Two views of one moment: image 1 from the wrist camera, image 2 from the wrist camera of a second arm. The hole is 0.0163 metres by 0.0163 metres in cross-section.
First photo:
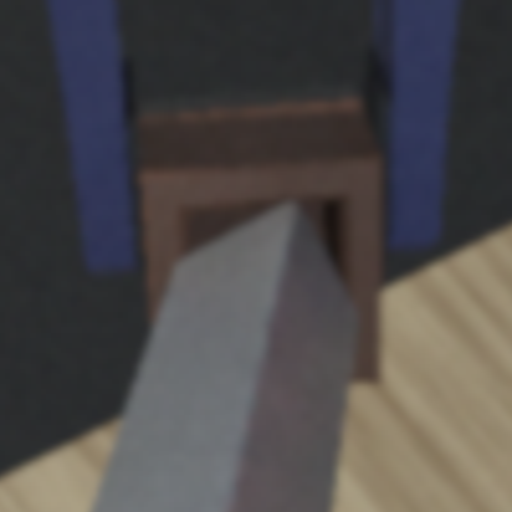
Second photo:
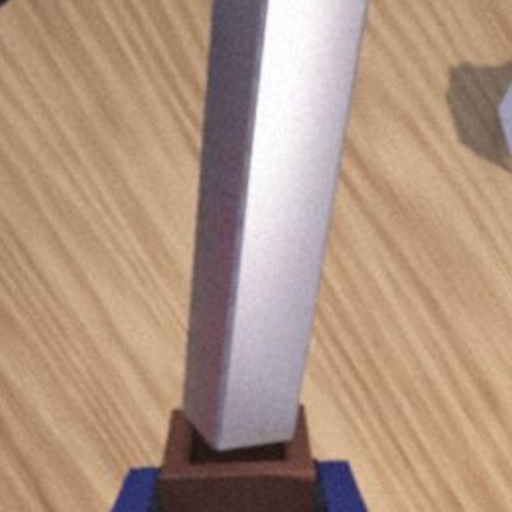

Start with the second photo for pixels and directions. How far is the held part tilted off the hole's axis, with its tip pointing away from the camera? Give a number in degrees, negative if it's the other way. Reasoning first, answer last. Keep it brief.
If it were straight, the held part would be seen about 63° from end-on
It's seen about 63° from end-on
Its tail end leans 63 - 63 = 0°
So: 0

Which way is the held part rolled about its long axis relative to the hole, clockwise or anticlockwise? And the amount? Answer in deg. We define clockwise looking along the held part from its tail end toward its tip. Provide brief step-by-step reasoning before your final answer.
Across its tip, its midline runs from (196, 428) to (274, 418)
Matched to the hole, that would run from (193, 418) to (279, 428)
So it's rolled about 27° anticlockwise
So: Anticlockwise, 27°

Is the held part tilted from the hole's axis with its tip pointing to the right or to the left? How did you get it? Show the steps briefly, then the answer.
Tip at (236, 423)
50 mm back along its center line: (277, 92)
If it were straight, that would be at (218, 88)
The difference has a component of 59.2 px to the right
At about 7.46 px/mm, that's 59.2 / 7.46 = 7.9 mm
Its tail end leans asin(7.9 / 50) = 9° that way, so its tip points to the left
So: Left
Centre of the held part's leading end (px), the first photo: (267, 293)
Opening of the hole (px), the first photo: (265, 283)
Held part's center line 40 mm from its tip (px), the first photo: (228, 458)
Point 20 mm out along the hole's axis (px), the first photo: (280, 357)
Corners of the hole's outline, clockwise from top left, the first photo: (185, 214), (340, 202), (342, 349), (194, 361)
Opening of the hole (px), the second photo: (237, 436)
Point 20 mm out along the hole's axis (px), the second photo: (231, 324)
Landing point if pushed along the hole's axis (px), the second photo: (237, 436)
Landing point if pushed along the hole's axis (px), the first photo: (265, 284)
